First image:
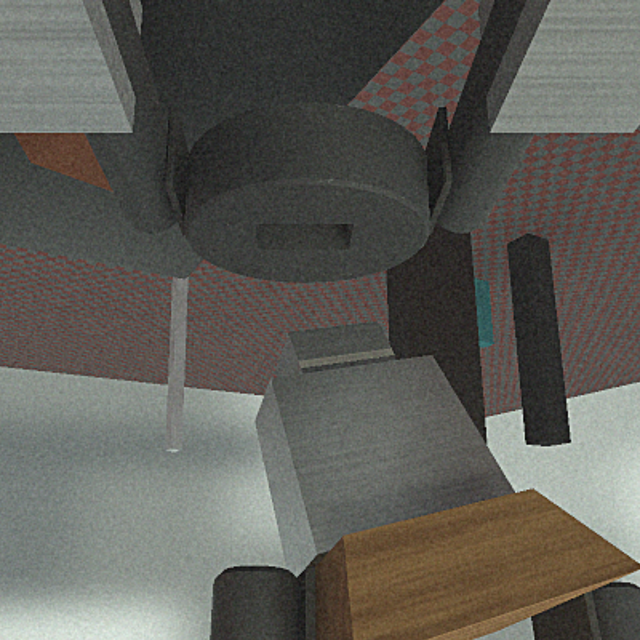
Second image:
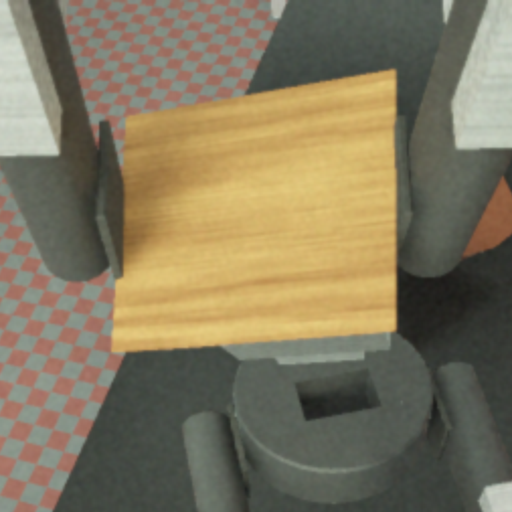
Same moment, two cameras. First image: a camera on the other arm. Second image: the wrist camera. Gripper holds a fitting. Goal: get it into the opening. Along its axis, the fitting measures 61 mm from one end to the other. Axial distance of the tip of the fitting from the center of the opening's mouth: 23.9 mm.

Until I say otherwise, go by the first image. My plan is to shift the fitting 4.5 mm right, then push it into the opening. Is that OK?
No. That move goes the wrong way. Tilt the fitting's tail end 18° left and 17° away from the camera, pivoting on its leading end. Twist it 17° counterclockwise, as seen from its tail end. Move the fitting 4.5 mm left. Then guide it straight in.
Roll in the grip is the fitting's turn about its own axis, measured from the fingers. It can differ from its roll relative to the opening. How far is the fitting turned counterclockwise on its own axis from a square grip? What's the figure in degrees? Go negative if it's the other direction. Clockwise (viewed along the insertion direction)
-3
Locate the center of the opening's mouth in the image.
(303, 237)
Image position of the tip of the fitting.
(325, 344)
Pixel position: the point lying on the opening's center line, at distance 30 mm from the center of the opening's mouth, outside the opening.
(304, 372)
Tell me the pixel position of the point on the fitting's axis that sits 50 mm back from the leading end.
(418, 576)
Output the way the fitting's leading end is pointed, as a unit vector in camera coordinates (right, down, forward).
[-0.30, -0.84, 0.46]
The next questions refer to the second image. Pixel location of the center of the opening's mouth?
(337, 394)
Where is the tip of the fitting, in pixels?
(322, 337)
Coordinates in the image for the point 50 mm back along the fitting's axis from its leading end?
(267, 244)
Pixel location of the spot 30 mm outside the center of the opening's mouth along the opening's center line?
(342, 316)
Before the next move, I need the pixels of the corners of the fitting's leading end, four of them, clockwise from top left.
(284, 316), (363, 309), (362, 359), (283, 364)
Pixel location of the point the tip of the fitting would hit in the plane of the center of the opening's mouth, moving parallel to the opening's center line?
(320, 397)
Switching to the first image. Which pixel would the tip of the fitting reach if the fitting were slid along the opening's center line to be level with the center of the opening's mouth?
(324, 237)
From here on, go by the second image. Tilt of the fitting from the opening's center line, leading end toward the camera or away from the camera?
Away
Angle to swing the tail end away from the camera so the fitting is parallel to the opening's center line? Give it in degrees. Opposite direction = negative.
+22
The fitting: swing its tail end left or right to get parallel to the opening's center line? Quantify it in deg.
Right, 12°
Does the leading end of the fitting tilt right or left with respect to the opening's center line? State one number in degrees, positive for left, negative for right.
-12
